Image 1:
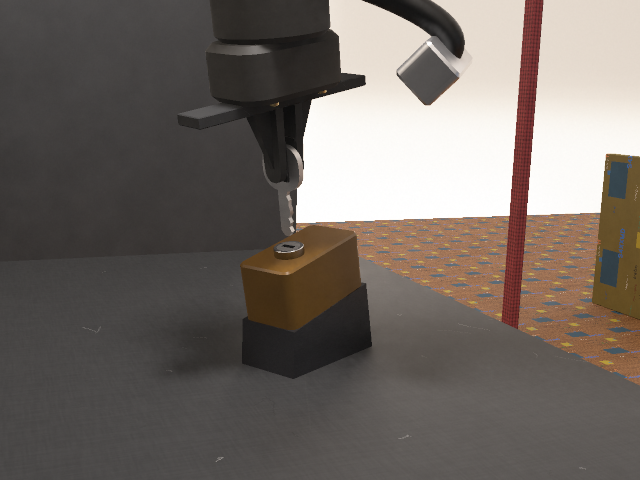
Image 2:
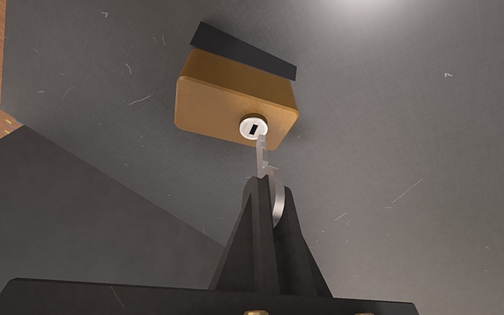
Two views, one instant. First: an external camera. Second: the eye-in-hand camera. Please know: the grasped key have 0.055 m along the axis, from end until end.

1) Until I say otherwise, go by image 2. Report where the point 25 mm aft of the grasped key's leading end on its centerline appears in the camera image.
(263, 169)
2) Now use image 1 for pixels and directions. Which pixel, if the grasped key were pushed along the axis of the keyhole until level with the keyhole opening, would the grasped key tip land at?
(290, 248)
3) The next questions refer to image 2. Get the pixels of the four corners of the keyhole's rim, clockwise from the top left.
(253, 123), (258, 125), (253, 135), (248, 133)
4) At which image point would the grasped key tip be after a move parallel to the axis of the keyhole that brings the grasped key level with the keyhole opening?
(260, 126)
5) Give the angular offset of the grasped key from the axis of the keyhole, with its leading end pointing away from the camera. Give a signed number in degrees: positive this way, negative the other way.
2
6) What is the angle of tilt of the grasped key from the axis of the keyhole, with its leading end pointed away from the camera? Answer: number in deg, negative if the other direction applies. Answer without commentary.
2
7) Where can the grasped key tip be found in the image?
(260, 136)
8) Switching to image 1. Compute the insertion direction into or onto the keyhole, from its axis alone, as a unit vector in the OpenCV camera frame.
[0.10, 0.93, 0.35]
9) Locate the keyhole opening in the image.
(288, 246)
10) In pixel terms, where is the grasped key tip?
(288, 235)
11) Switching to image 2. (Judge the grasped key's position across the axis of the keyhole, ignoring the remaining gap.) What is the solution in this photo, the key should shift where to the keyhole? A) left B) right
A
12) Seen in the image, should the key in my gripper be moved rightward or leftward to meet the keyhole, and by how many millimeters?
Leftward, 4 mm
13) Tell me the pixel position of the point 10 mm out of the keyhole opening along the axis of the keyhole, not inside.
(253, 141)
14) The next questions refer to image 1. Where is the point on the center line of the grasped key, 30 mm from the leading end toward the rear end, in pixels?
(284, 186)
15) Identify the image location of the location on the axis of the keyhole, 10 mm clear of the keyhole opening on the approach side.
(286, 230)
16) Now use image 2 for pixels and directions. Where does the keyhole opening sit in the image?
(253, 129)
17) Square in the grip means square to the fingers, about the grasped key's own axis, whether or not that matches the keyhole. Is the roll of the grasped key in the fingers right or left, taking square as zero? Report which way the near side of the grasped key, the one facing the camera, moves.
Left
